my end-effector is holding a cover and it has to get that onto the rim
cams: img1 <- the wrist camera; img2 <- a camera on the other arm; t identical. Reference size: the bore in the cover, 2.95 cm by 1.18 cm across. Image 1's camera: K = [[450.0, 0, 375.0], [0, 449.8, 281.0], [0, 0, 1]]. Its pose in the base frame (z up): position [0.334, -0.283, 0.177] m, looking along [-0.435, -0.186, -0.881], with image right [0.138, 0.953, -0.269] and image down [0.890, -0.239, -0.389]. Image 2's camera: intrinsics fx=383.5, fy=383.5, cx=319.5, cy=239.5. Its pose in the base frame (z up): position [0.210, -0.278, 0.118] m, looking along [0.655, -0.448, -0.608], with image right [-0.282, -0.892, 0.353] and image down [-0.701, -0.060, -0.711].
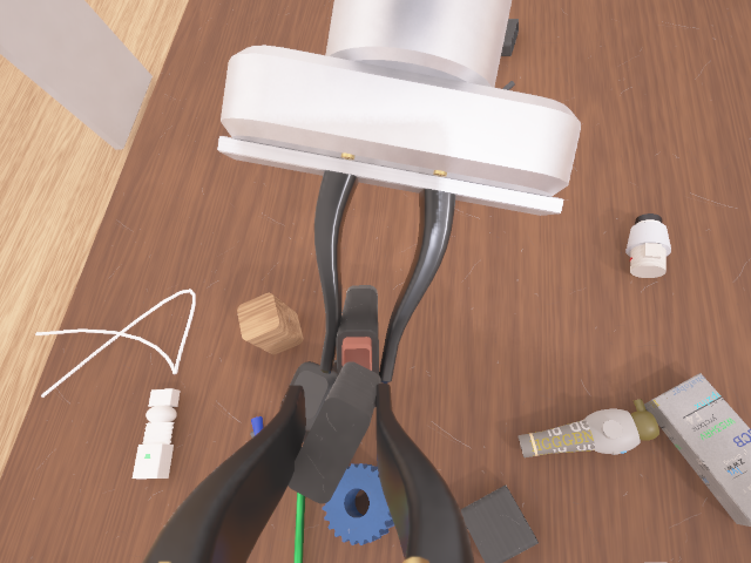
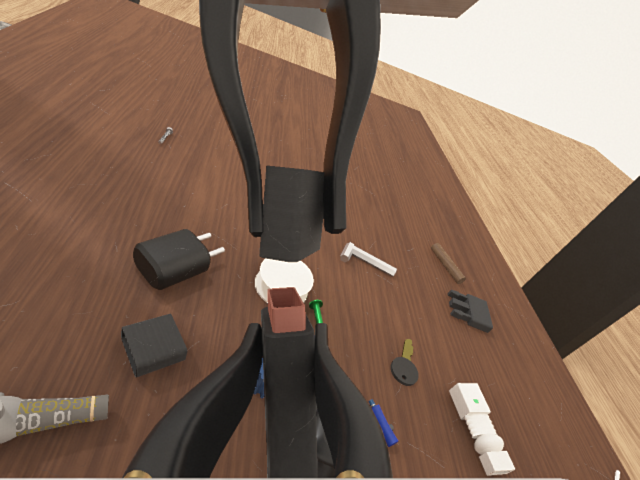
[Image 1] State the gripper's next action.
Tilt the cover's back end 7° to the right and 3° further from the camera, pivoting on its leading end. Turn it 27° anticlockwise, as seen from its back end. Move the cover 3.2 mm to the right and 2.7 mm nearer to the camera. Then guide it straight on.
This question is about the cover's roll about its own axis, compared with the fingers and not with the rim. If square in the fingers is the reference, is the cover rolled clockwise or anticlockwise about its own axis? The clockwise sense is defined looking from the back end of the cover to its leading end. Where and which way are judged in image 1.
clockwise
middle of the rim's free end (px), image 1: (357, 379)
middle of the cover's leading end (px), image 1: (346, 405)
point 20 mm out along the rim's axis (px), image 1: (355, 405)
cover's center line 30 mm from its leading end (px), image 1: (327, 451)
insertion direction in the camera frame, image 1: [0.00, -0.22, 0.98]
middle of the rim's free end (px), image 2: (284, 297)
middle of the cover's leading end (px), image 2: (292, 252)
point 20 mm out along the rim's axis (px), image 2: (282, 242)
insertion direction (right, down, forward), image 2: [0.02, 0.99, 0.12]
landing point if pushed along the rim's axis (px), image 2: (293, 294)
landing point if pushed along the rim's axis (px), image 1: (348, 385)
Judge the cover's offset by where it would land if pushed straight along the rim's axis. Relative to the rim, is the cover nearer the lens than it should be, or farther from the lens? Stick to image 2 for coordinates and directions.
Farther
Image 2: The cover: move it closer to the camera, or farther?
Closer
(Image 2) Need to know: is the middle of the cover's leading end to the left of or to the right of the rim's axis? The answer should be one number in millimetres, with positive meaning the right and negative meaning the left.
3.2
